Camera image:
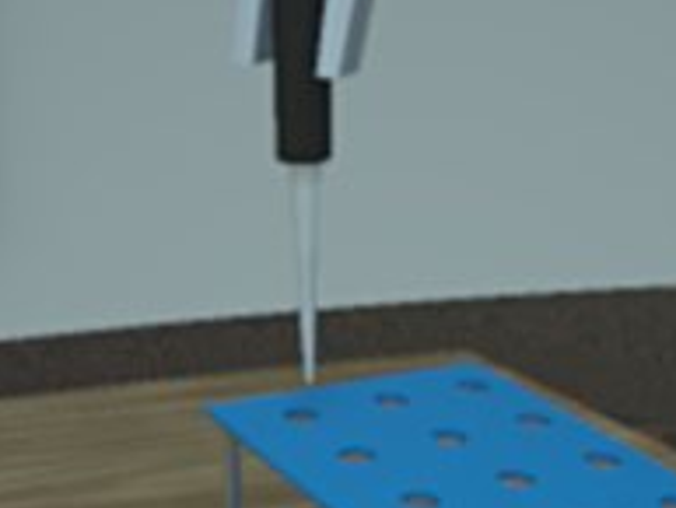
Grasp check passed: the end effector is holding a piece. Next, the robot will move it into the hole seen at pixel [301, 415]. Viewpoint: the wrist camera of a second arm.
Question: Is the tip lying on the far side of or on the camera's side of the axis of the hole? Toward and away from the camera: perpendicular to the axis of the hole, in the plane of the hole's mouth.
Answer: Camera's side

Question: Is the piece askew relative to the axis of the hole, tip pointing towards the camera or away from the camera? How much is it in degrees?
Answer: Towards, 2°

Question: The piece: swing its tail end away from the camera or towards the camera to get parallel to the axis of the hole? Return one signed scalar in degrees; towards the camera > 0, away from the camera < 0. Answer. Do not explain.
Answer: 2
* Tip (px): [309, 380]

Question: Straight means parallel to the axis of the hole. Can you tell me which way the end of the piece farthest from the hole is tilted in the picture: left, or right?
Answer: Left

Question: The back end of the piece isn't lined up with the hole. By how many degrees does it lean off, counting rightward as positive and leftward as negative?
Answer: -4°
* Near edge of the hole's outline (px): [301, 422]
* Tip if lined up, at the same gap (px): [304, 362]
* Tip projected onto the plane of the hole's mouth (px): [306, 434]
